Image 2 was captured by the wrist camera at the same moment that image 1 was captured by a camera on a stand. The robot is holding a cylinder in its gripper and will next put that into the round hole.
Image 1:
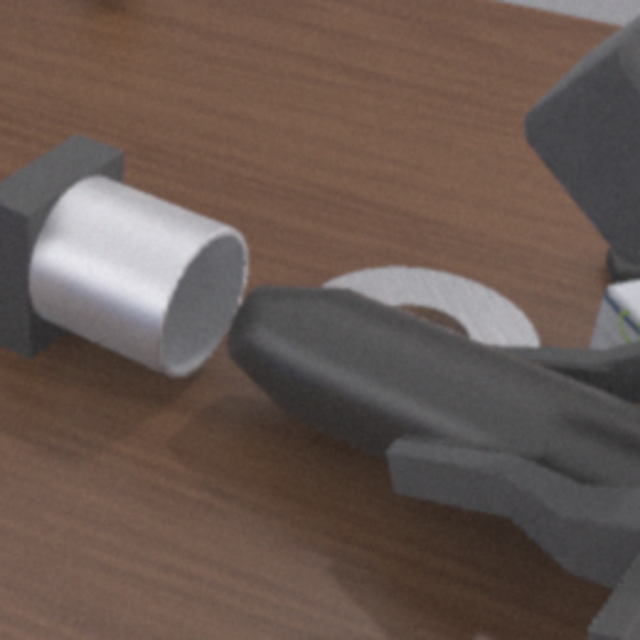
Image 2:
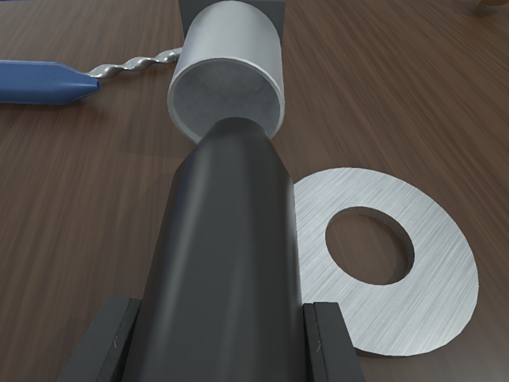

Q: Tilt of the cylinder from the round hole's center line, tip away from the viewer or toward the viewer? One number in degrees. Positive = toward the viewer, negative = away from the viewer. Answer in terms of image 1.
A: -0.3

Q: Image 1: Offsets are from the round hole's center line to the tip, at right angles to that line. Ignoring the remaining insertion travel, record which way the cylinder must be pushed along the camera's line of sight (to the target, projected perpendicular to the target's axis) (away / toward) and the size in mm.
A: Toward, 4.9 mm
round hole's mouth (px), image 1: (205, 304)
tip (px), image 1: (249, 323)
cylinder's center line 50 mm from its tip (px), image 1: (457, 413)
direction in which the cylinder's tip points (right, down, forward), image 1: [-0.79, -0.41, 0.46]
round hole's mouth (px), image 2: (226, 112)
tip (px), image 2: (237, 142)
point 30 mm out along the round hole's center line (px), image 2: (216, 192)
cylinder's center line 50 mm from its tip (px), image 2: (221, 330)
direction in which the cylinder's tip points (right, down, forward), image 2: [0.03, -0.79, 0.61]
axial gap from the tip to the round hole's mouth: 9.2 mm
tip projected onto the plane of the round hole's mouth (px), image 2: (239, 121)
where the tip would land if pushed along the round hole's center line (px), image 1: (214, 307)
